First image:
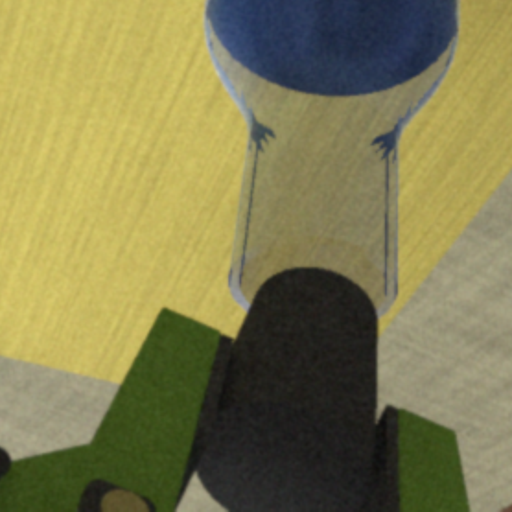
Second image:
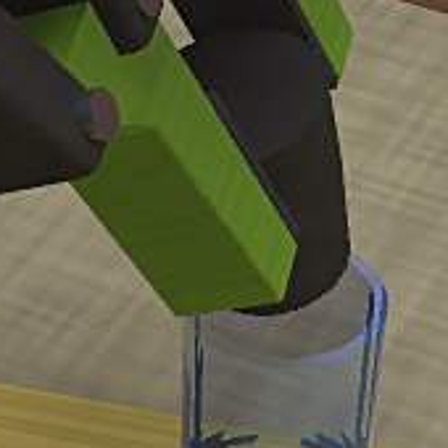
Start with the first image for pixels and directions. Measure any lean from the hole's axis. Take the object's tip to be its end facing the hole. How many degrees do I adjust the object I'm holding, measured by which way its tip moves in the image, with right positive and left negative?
-6°
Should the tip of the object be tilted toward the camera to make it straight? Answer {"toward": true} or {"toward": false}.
{"toward": true}
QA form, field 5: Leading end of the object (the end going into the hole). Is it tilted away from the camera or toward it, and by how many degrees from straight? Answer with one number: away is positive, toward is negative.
15°
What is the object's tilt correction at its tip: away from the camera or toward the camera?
The tip needs 15° toward the camera.
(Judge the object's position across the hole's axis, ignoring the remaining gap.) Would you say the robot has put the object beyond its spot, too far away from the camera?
No
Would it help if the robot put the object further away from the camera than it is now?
Yes
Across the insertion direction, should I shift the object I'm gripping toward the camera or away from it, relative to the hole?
I should shift it away from the camera.
